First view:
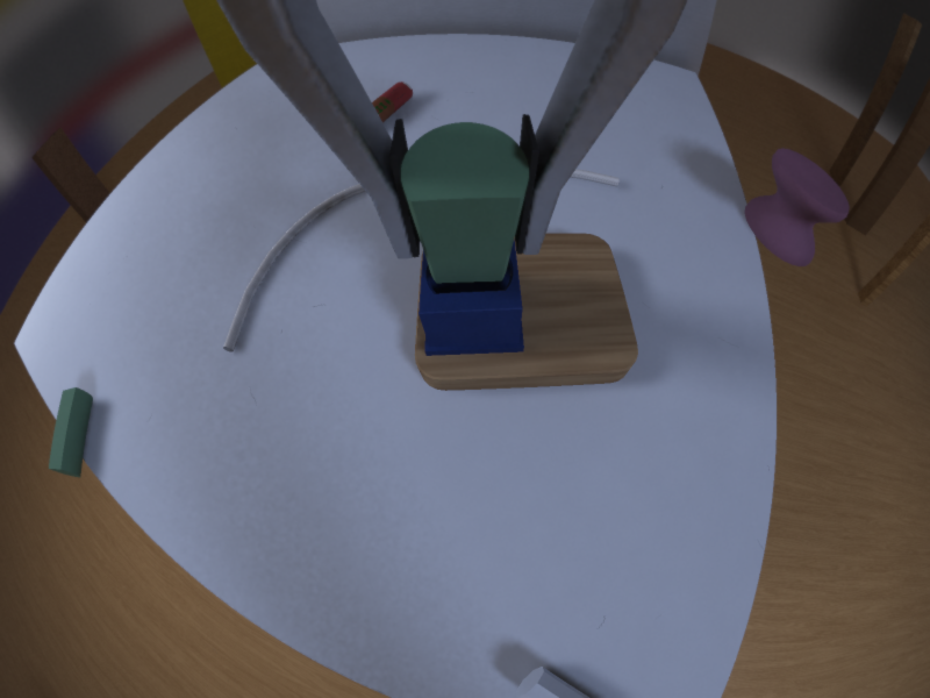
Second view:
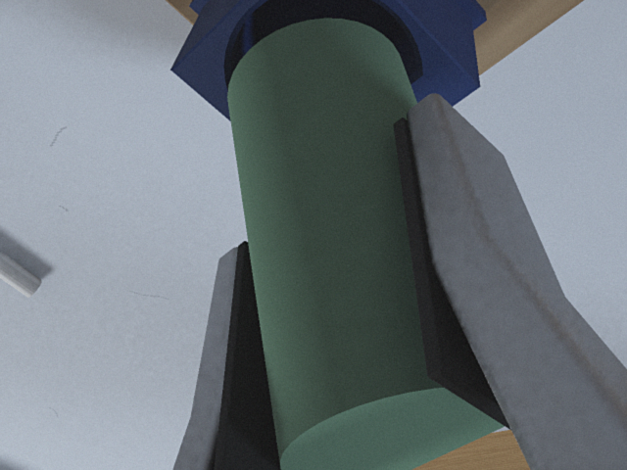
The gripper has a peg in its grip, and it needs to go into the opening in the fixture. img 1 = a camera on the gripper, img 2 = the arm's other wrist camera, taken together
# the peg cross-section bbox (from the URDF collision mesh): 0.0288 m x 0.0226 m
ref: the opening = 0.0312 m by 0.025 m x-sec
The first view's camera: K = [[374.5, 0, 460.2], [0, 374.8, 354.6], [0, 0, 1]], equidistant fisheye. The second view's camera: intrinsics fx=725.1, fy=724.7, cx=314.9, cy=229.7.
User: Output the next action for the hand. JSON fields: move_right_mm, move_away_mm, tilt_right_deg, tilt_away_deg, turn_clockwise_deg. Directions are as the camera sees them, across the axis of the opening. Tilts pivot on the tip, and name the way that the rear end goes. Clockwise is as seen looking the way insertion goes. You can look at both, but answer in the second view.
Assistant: {"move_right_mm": 0.4, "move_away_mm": 0.2, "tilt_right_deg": -18, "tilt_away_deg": -10, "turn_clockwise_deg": 0}
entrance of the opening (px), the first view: (469, 270)
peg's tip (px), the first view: (468, 260)
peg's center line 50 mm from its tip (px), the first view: (465, 188)
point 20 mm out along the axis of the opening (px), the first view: (465, 232)
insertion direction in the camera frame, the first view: [0.08, 0.45, 0.89]
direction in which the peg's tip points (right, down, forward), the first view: [0.03, 0.12, 0.99]
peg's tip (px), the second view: (316, 92)
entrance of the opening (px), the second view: (322, 79)
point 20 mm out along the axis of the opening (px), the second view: (309, 147)
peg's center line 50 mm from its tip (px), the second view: (388, 374)
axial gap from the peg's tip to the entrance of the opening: 4.9 mm
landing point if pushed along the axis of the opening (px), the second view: (320, 77)
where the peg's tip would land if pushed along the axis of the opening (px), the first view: (469, 269)
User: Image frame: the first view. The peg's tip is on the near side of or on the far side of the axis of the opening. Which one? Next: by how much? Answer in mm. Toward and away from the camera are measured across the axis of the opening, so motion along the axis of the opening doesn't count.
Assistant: far side, 0.5 mm
